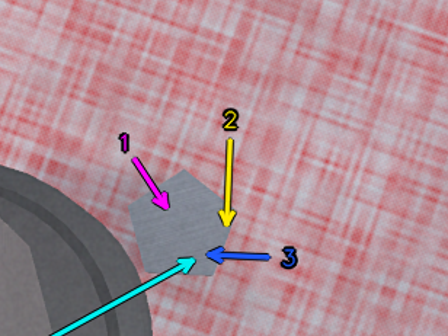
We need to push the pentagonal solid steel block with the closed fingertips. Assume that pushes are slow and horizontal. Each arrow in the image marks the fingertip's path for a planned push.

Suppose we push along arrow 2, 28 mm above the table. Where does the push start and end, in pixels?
From [230, 140] to [226, 223]

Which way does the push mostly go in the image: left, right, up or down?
down

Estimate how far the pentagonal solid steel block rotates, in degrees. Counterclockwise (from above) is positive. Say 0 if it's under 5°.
-19
